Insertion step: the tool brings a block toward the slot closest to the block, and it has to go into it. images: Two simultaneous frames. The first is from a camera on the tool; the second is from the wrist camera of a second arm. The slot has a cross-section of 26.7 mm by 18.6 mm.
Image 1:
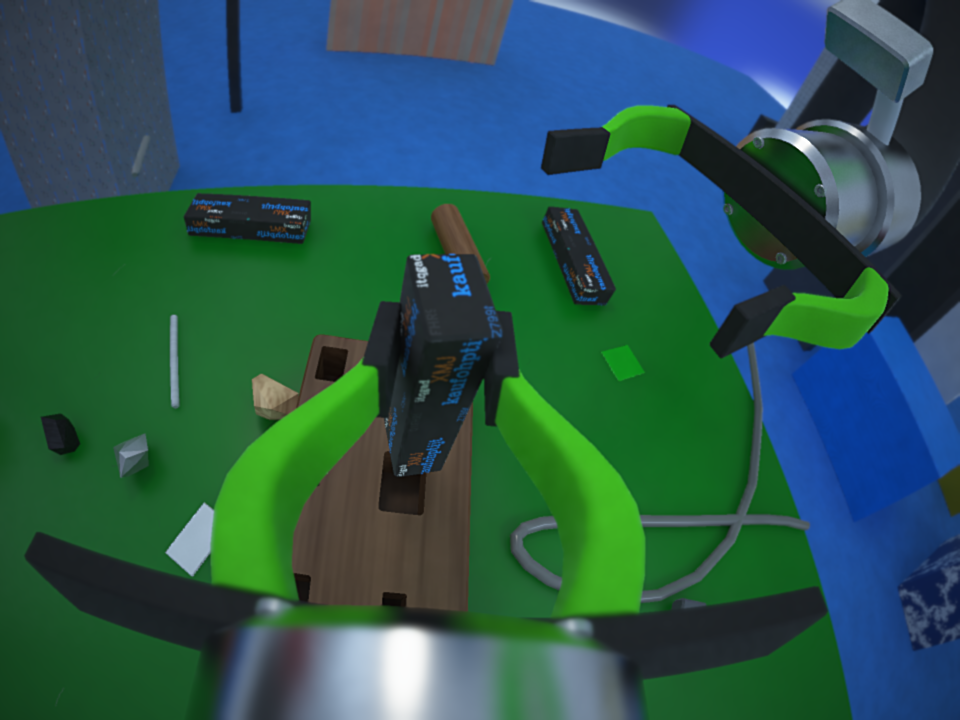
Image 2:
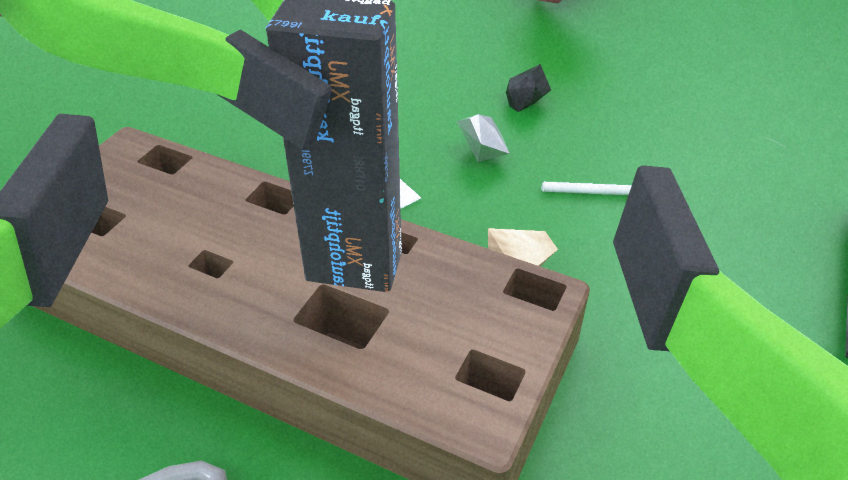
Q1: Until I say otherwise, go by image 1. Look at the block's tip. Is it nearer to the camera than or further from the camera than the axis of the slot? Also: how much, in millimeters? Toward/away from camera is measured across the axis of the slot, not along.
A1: further, 6.7 mm
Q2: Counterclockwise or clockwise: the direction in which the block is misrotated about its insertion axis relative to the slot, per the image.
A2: counterclockwise
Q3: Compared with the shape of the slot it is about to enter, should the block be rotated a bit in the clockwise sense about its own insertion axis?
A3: Yes
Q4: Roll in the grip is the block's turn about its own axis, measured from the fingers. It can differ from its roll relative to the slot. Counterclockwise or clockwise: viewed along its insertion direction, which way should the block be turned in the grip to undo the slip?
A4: It should be turned clockwise in the grip.
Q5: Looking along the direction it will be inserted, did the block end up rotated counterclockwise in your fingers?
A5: Yes
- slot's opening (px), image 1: [403, 482]
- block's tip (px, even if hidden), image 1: [411, 442]
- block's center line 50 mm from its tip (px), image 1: [431, 369]
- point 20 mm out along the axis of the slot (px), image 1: [408, 465]
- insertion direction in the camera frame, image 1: [-0.23, 0.55, 0.81]
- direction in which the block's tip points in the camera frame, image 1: [-0.23, 0.55, 0.81]
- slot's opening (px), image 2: [341, 315]
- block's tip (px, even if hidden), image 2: [354, 266]
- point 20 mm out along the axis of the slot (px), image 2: [336, 273]
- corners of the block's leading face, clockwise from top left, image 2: [322, 243], [399, 253], [387, 292], [307, 280]
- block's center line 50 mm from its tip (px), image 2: [342, 131]
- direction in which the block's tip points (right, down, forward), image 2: [0.00, 0.72, 0.69]
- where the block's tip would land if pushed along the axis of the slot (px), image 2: [359, 323]
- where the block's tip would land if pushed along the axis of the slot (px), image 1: [405, 467]
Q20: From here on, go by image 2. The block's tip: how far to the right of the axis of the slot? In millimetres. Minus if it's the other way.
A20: 5.5
